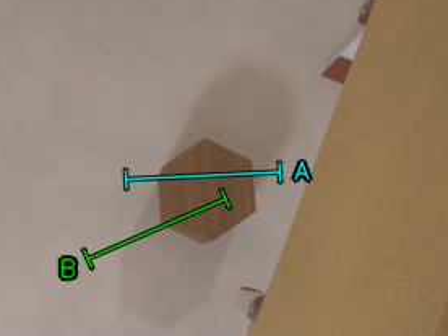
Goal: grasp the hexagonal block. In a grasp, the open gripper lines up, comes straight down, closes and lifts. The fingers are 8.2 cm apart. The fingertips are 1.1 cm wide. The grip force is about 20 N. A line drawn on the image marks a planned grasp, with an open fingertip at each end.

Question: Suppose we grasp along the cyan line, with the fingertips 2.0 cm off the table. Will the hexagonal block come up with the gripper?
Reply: Yes.
